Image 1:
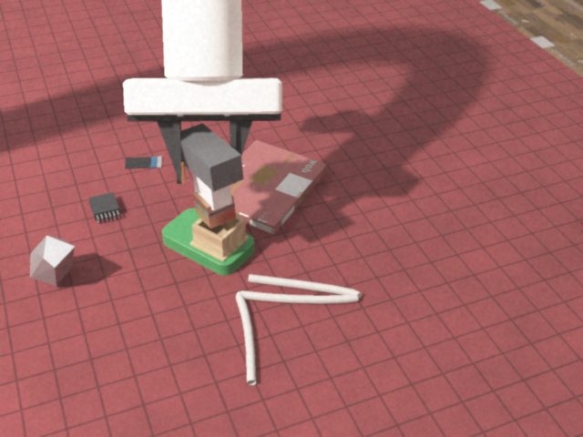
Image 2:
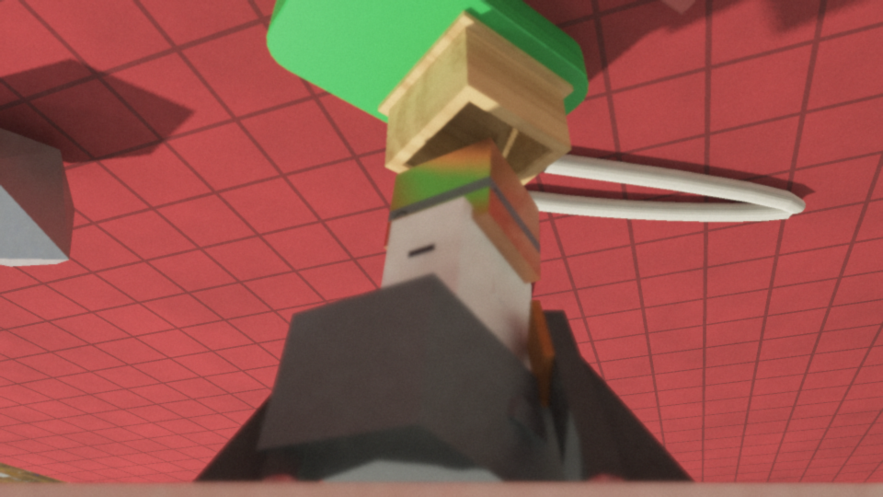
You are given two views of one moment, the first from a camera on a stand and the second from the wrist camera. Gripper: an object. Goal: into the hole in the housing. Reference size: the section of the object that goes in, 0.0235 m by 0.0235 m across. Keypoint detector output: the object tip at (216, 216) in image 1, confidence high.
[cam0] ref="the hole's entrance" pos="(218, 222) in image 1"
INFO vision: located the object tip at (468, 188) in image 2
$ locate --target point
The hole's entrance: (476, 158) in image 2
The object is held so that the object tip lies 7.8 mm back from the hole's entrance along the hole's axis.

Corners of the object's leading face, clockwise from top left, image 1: (197, 214), (221, 204), (235, 217), (210, 228)
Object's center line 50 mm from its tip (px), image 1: (208, 164)
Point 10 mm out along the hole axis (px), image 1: (218, 212)
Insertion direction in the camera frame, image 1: [-0.03, 0.75, 0.66]
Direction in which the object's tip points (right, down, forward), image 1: [0.05, 0.79, 0.62]
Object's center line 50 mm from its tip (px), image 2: (455, 395)
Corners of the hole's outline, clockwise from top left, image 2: (405, 164), (469, 102), (550, 151), (482, 203)
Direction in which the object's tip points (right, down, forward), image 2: [0.08, -0.78, 0.62]
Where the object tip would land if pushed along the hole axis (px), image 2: (467, 162)
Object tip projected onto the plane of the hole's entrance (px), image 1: (216, 223)

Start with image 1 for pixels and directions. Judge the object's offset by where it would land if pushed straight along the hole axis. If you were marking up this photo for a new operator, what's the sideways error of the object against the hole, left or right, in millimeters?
Left, 2.0 mm

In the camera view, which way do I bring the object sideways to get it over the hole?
To the right

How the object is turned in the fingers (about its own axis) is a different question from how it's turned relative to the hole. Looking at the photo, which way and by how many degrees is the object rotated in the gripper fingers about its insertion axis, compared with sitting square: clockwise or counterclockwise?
counterclockwise, 31°

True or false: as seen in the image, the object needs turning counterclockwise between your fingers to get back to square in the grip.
False

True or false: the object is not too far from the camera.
True

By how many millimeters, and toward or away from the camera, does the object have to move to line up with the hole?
1.4 mm away from the camera.

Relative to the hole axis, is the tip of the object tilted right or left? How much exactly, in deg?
Right, 4 degrees

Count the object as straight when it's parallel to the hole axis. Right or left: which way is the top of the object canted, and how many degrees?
Left, 4 degrees

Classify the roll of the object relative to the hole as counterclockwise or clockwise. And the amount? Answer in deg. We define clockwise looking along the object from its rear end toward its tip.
Clockwise, 21 degrees

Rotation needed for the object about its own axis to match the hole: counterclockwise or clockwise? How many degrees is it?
Counterclockwise, 21 degrees

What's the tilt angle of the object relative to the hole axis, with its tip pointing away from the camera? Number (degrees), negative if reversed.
-3

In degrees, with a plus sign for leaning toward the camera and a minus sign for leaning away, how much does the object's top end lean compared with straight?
-3°
